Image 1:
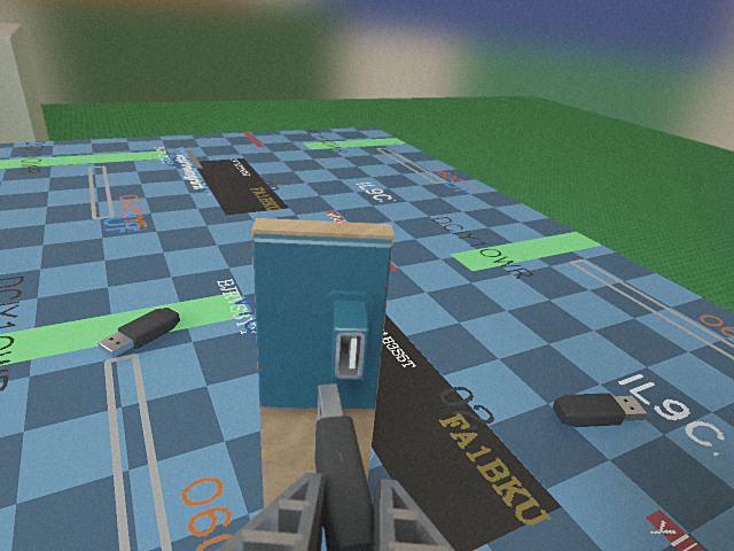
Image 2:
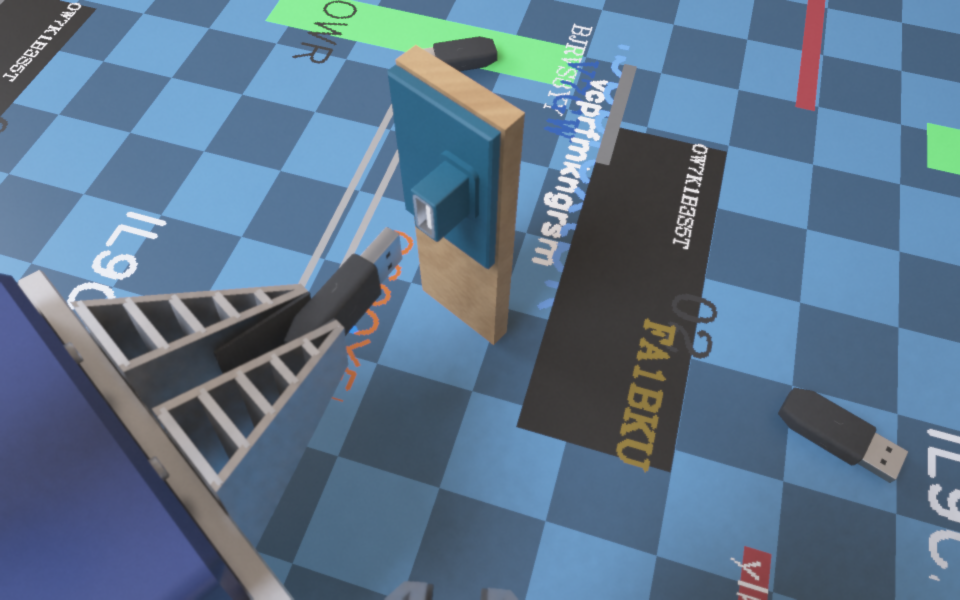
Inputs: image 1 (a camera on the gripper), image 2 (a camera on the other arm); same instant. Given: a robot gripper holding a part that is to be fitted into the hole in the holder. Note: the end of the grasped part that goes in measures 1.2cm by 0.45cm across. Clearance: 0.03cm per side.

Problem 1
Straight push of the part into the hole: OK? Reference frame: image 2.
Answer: Not yet. Swing the part's tail end 7° toward the top of the picture and 5° away from the viewer, pivoting on its tip. Shift the part 11 mm toward the viewer. Then slide it straight in.

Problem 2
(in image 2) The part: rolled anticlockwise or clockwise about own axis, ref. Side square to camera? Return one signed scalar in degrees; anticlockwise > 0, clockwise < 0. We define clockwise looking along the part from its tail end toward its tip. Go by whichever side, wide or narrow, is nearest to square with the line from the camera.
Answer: 27
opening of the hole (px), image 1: (349, 355)
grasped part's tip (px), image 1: (326, 402)
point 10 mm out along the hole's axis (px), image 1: (350, 382)
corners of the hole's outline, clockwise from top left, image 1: (340, 335), (361, 335), (358, 375), (338, 374)
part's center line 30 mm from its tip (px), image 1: (345, 508)
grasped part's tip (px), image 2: (394, 242)
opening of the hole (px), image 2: (424, 217)
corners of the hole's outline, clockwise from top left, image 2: (415, 197), (429, 207), (432, 236), (418, 226)
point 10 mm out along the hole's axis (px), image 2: (397, 240)
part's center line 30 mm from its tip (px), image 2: (324, 322)
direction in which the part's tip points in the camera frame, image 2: [0.54, -0.71, 0.45]
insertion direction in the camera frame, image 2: [0.66, -0.65, 0.39]
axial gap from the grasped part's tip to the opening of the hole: 7 mm
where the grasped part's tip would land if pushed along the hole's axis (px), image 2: (412, 227)
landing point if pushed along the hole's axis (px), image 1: (327, 383)
